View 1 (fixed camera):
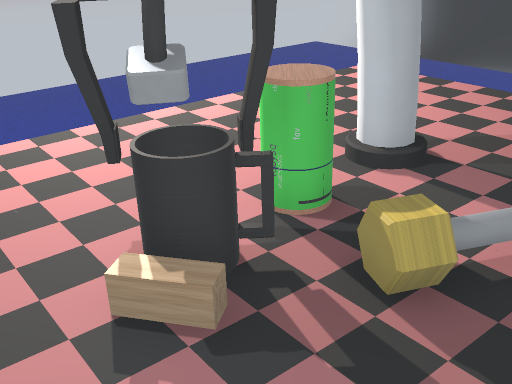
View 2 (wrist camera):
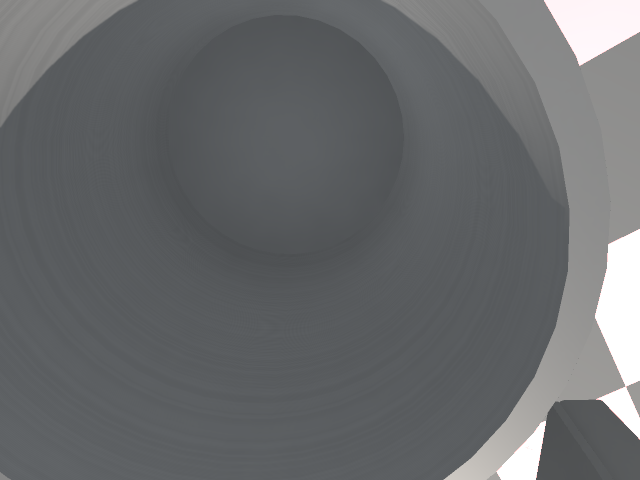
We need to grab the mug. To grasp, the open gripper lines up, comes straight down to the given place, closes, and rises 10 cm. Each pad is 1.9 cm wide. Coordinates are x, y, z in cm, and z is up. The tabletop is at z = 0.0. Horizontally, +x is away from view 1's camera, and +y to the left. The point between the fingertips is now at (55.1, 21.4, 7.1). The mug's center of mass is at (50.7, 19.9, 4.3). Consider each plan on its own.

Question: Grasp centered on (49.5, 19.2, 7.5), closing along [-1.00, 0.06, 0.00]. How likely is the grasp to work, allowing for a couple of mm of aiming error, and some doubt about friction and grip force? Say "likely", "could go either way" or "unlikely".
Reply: could go either way

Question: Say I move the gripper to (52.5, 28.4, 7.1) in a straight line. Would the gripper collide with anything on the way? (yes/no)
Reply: yes

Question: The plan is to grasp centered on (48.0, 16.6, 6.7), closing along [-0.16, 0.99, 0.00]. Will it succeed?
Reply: No.

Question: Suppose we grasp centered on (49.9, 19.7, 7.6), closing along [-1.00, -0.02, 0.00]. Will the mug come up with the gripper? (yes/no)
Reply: yes
